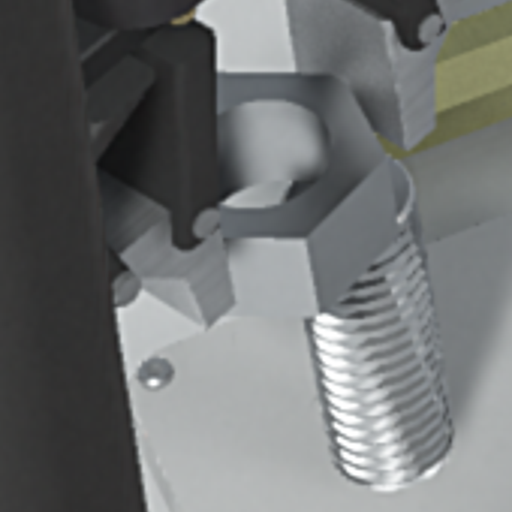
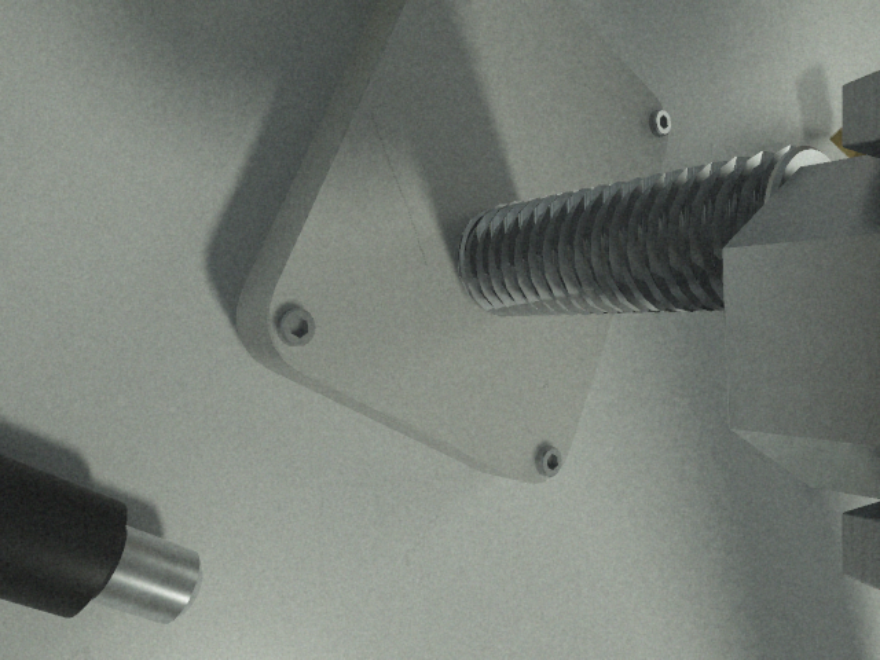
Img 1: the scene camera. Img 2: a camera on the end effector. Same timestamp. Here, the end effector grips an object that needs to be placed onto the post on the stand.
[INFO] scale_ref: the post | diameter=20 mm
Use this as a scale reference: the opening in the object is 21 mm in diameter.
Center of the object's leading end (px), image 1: [275, 234]
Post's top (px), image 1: [348, 194]
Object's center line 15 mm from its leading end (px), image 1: [261, 163]
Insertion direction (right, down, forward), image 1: [0.05, 0.75, 0.65]
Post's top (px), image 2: [815, 226]
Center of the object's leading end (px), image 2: [803, 328]
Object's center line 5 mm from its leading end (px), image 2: [847, 328]
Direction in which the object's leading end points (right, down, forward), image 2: [-0.60, 0.00, 0.80]
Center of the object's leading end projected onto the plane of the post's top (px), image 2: [801, 328]
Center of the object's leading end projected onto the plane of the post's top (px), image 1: [275, 234]
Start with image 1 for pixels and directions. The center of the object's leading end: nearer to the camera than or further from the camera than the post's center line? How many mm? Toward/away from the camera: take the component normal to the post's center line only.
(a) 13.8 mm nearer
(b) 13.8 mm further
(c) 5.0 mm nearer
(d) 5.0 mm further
c
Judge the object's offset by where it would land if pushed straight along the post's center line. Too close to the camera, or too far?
Too close.
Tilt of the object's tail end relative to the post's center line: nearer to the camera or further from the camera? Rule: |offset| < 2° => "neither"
neither
